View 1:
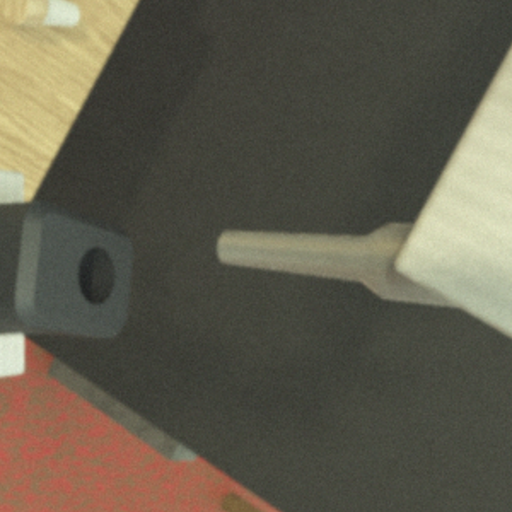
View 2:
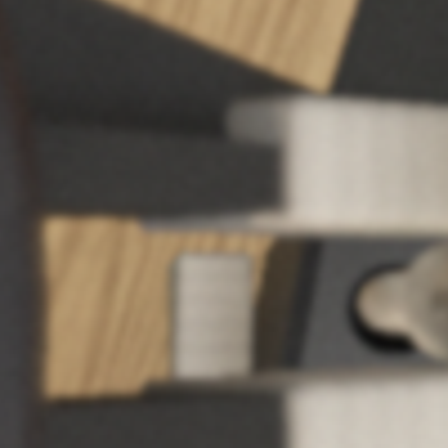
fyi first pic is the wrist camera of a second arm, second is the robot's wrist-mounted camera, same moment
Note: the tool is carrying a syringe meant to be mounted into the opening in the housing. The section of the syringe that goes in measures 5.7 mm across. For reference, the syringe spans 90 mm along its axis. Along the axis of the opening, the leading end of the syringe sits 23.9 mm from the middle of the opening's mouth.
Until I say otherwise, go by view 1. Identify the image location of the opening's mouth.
(97, 275)
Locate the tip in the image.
(226, 247)
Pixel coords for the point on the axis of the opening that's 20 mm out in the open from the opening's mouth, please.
(204, 276)
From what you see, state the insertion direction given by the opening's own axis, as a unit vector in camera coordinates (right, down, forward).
[-0.83, 0.00, 0.56]
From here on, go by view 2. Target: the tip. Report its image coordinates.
(387, 301)
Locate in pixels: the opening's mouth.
(394, 309)
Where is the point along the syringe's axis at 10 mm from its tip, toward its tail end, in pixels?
(416, 301)
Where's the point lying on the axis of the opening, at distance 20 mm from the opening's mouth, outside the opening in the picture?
(428, 300)
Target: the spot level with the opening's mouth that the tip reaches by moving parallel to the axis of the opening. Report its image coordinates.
(350, 313)
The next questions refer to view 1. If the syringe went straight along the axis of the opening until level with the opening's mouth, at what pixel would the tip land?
(95, 249)
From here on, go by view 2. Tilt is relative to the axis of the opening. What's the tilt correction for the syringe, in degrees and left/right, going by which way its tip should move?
5° right
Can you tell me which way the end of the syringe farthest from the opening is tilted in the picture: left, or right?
Right
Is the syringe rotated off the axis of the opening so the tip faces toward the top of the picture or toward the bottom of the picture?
up
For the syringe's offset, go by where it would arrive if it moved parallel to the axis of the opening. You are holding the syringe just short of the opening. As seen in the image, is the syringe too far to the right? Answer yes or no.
No
